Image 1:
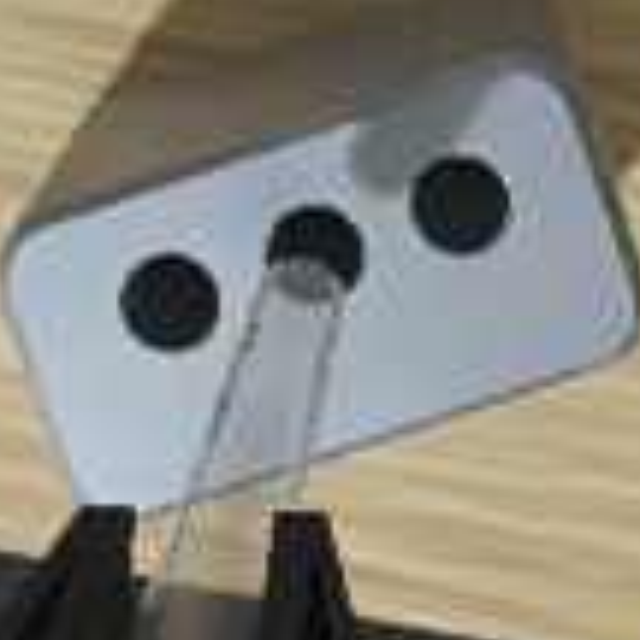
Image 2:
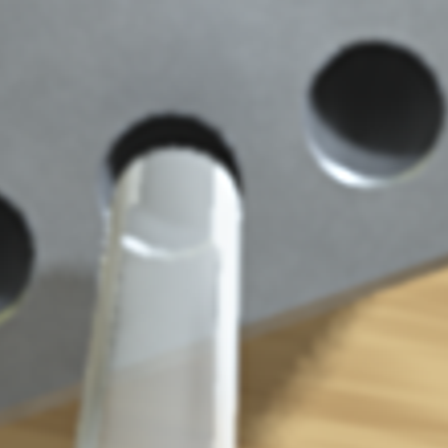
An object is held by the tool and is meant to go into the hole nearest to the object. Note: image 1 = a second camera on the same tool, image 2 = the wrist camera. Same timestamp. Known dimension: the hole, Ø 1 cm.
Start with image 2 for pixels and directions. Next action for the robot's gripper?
Tilt the object's rear end 2 degrees to the left, pivoting on its tip. Shift the object 0.6 mm to the left and 1.5 mm away from the viewer. Then guide it straight in.
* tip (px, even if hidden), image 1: (300, 299)
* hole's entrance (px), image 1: (315, 254)
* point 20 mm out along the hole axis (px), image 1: (303, 325)
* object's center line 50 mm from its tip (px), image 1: (231, 535)
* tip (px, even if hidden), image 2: (174, 209)
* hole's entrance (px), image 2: (170, 183)
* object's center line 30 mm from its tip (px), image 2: (159, 390)
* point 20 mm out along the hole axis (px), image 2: (149, 288)
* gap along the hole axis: 9.1 mm
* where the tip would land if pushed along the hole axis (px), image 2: (183, 164)
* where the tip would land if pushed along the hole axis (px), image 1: (306, 267)
